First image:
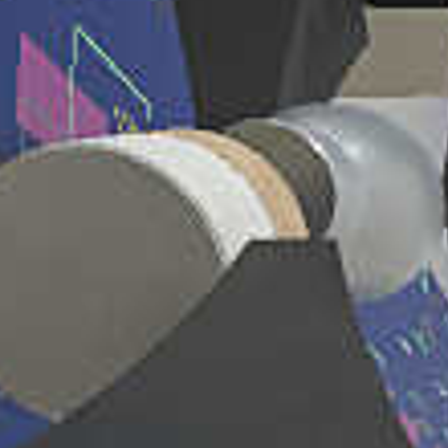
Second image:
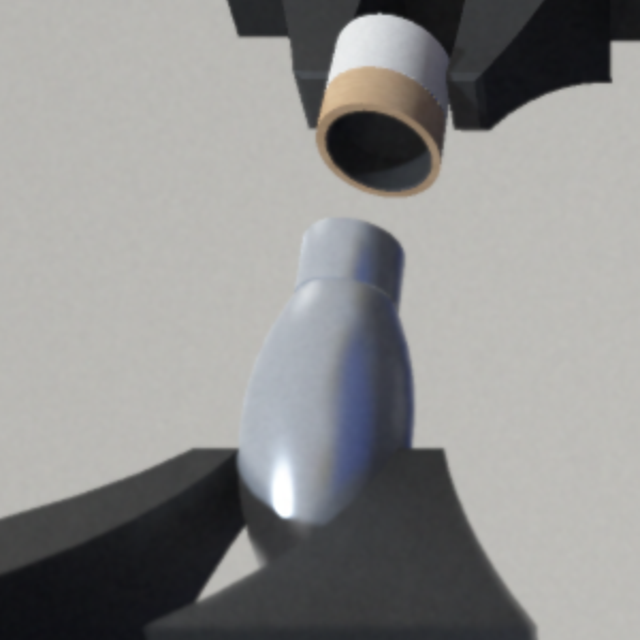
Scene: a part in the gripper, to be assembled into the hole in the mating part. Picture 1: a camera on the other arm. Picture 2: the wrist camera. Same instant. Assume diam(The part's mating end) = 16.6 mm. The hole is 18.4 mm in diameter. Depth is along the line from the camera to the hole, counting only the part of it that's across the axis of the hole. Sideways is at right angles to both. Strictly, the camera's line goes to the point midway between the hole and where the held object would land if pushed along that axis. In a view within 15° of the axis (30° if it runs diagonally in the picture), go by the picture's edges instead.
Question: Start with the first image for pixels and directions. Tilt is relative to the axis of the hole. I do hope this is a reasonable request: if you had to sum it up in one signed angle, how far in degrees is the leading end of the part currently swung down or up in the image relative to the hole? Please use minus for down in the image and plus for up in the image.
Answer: +6°
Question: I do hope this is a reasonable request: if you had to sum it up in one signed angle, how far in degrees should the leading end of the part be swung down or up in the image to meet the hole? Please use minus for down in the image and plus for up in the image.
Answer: -6°
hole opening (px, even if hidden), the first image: [187, 250]
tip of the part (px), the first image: [261, 196]
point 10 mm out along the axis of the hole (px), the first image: [221, 238]
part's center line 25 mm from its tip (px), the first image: [322, 203]
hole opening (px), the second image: [379, 153]
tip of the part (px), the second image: [355, 246]
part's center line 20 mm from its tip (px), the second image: [341, 350]
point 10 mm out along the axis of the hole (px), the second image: [371, 193]
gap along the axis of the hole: 24.9 mm
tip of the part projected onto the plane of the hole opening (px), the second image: [375, 141]
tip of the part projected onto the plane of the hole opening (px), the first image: [184, 219]
